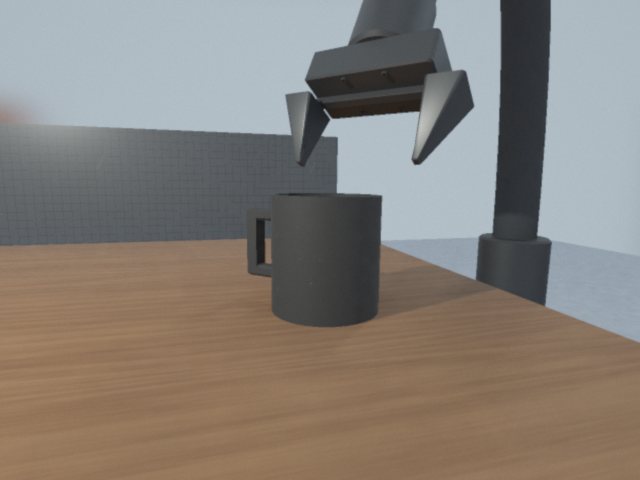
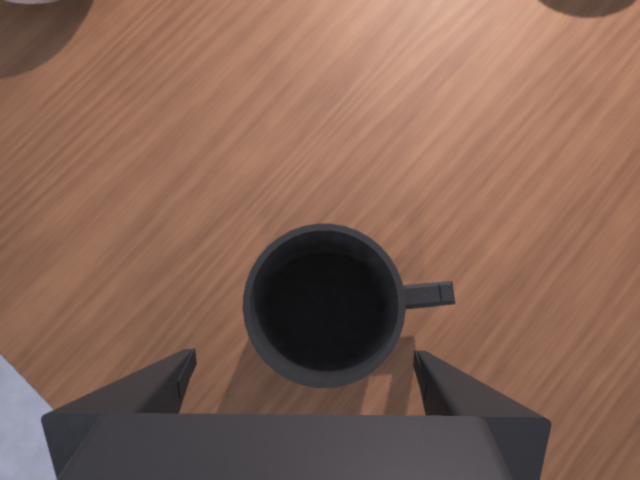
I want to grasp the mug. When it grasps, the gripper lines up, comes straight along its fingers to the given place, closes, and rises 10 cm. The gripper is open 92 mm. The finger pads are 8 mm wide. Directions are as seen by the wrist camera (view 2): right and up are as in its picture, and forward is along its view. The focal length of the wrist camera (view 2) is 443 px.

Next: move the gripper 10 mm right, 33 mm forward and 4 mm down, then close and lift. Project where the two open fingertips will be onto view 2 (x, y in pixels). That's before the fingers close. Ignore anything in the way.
(234, 346) and (419, 348)

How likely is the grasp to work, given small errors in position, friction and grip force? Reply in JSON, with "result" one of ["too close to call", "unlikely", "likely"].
{"result": "too close to call"}
